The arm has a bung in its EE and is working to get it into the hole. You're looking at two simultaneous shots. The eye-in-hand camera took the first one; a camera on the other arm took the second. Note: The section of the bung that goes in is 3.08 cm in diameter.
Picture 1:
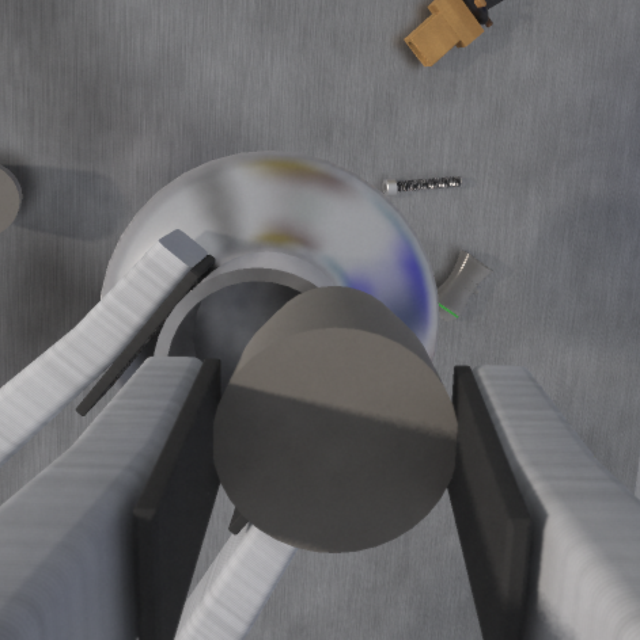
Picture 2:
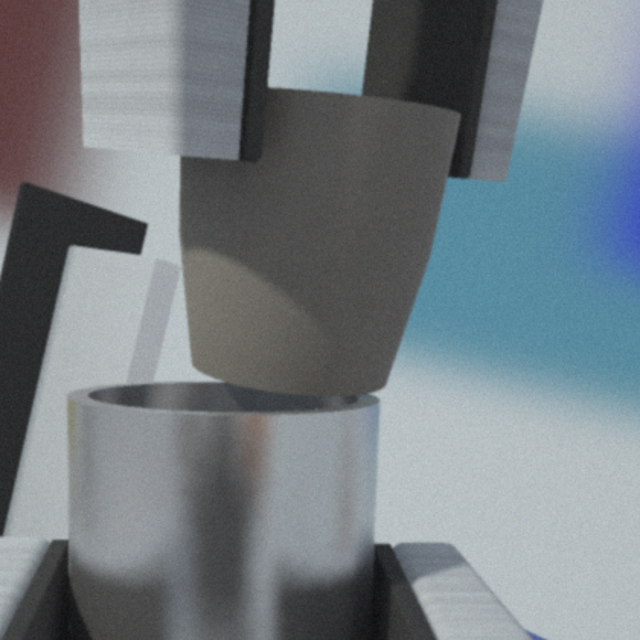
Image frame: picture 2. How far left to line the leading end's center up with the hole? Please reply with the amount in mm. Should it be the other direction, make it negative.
7.9
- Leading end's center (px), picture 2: (288, 370)
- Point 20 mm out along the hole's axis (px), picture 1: (249, 401)
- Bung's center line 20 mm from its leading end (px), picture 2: (307, 210)
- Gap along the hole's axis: 2.1 mm
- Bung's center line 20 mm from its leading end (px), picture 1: (335, 405)
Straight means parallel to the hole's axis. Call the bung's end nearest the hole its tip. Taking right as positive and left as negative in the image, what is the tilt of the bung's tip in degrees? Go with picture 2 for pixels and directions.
-5°
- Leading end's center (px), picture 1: (334, 355)
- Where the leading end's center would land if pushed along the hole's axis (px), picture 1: (334, 353)
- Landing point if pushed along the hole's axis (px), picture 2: (288, 387)
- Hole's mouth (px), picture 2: (223, 395)
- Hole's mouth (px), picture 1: (257, 370)
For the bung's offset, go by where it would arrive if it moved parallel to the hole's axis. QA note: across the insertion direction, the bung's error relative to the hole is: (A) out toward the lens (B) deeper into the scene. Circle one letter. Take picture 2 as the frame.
B
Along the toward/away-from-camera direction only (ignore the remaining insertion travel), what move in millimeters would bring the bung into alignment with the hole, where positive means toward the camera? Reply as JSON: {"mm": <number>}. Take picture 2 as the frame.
{"mm": 11.1}
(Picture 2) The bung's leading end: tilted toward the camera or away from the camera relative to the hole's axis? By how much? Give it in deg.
Away, 8°
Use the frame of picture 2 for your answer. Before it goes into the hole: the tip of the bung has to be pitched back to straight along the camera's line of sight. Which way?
Toward the lens
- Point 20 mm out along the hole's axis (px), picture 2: (226, 218)
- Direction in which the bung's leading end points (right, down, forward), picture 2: [-0.09, 0.95, 0.29]
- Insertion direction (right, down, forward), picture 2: [-0.02, 0.99, 0.16]
